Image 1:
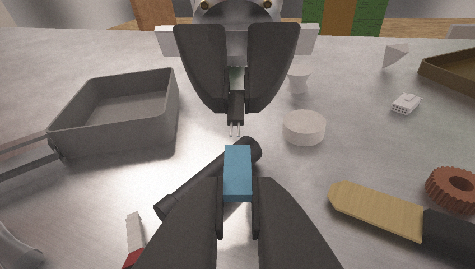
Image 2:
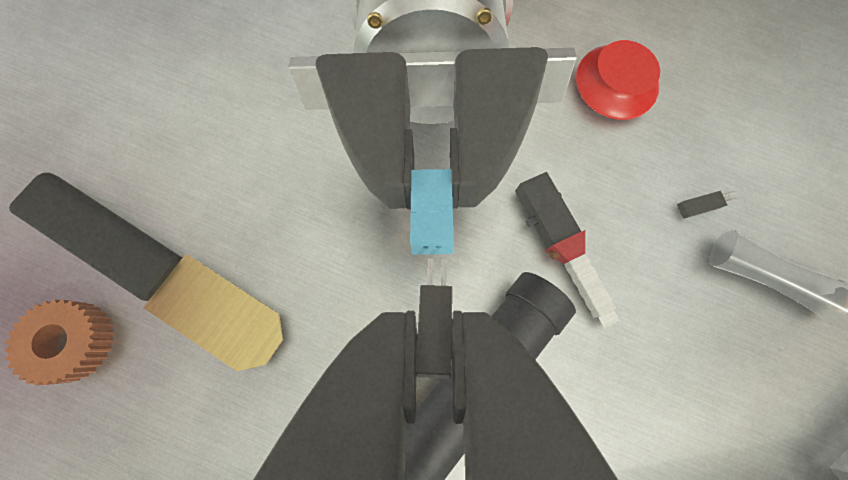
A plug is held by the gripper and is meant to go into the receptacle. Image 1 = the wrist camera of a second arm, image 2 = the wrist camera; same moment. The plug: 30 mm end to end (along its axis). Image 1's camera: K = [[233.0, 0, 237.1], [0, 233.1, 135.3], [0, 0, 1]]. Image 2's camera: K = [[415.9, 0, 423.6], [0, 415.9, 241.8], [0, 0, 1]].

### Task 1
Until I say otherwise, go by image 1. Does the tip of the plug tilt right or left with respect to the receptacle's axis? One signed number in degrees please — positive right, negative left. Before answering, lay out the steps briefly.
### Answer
Tip at [234, 136]
20 mm back along its center line: [236, 105]
If it were straight, that would be at [234, 105]
The difference has a component of 1.7 px right
At about 1.91 px/mm, that's 1.7 / 1.91 = 0.9 mm
Its tail end leans asin(0.9 / 20) = 3° that way, so its tip points left
=> -3
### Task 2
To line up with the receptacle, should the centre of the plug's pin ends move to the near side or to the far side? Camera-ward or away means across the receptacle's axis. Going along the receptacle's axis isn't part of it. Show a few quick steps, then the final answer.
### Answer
Image 1: tip at [234, 136], receptacle at [237, 149]
Image 2: tip at [437, 259], receptacle at [432, 247]
Let g be the gap along the axis, d the offset away from image 1's camera, and s the offset to the right in image 1
s ≈ -1.5 mm
In image 1 it looks 6.2 mm out along the axis: 0.84 g - 0.55 d = 6.2
In image 2 it looks 3.2 mm out along the axis: 0.88 g + 0.47 d + 0.01 s = 3.2
Solving: g = 5.3 mm, d = -3.1 mm
=> far side
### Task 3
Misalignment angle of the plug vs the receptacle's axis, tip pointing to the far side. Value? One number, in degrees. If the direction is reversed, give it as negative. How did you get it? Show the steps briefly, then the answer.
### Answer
Tip at [234, 136]
20 mm back along its center line: [236, 105]
If it were straight, that would be at [234, 105]
The difference has a component of 0.1 px to the near side
At about 1.34 px/mm, that's 0.1 / 1.34 = 0.1 mm
Its tail end leans asin(0.1 / 20) = 0° that way
=> 0
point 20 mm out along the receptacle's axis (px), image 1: [237, 117]
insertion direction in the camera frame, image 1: [0.00, 0.80, -0.60]
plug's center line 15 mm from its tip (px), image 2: [435, 314]
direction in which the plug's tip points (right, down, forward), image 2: [0.05, -0.88, 0.48]
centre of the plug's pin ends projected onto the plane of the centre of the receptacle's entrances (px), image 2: [437, 242]
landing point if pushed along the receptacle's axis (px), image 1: [234, 145]
